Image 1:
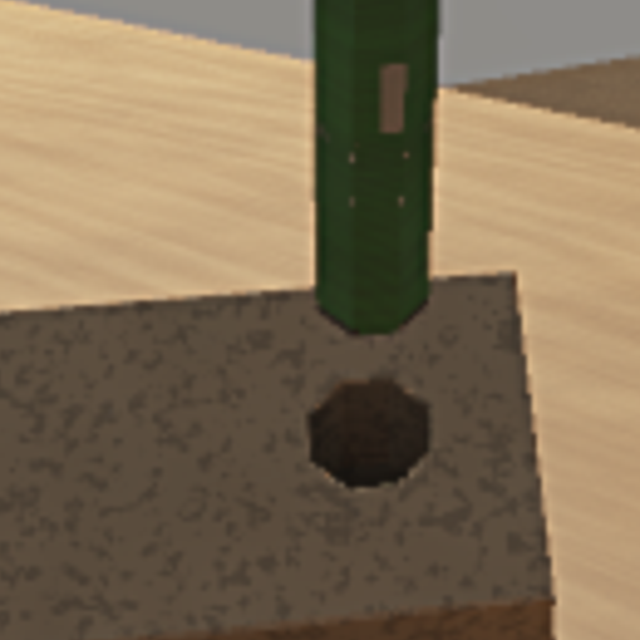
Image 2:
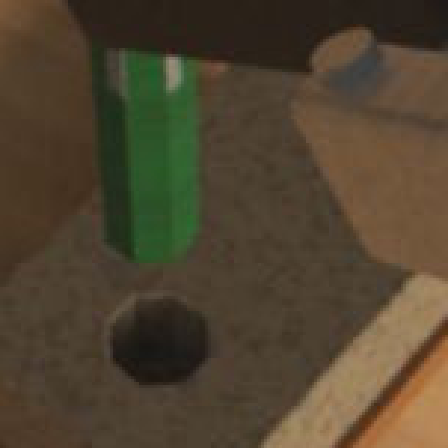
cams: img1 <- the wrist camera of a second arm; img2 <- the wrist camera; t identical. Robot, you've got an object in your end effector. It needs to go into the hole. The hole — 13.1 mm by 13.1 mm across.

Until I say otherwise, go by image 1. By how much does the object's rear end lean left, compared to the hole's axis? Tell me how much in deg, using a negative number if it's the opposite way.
0
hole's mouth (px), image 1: (369, 432)
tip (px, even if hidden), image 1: (371, 292)
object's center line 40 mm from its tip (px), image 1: (375, 41)
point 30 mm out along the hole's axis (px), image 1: (372, 272)
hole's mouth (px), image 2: (157, 338)
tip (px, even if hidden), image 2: (150, 226)
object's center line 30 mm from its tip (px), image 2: (142, 74)
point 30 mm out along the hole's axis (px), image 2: (150, 210)
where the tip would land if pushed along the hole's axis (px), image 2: (157, 338)
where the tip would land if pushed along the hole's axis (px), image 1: (369, 432)
